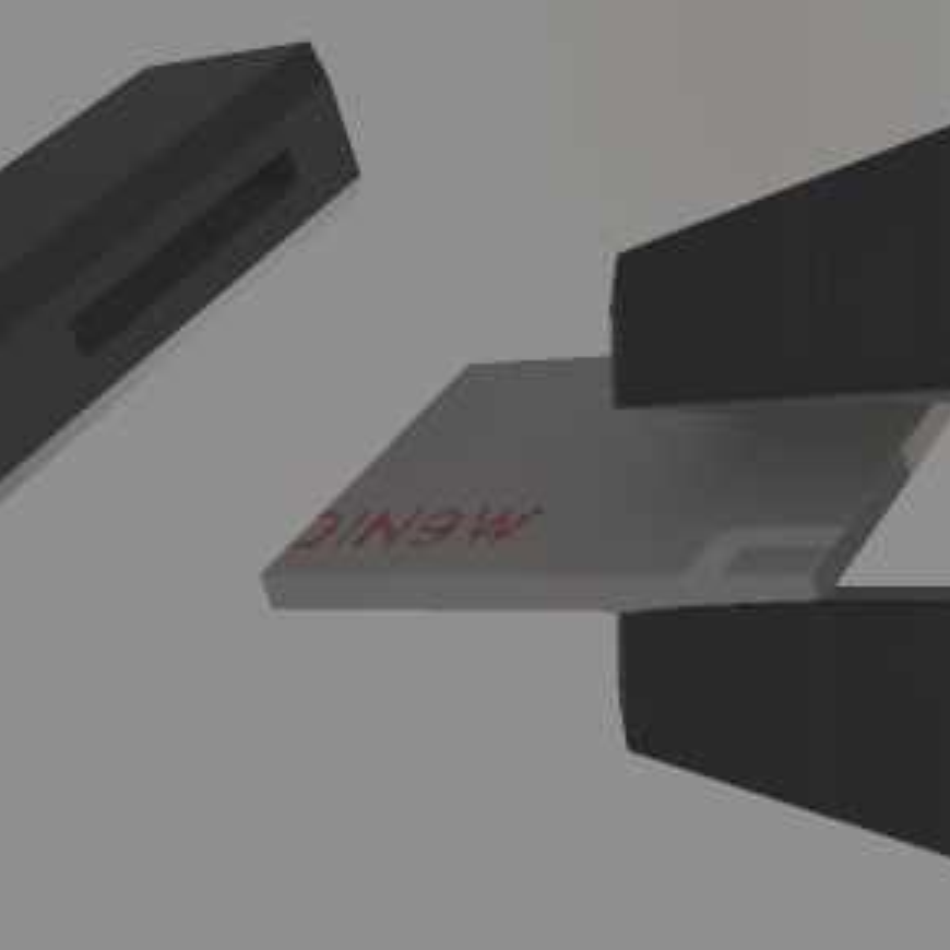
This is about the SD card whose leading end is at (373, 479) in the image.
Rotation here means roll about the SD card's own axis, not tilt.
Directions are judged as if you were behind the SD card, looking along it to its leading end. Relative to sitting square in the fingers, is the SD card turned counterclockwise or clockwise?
Counterclockwise
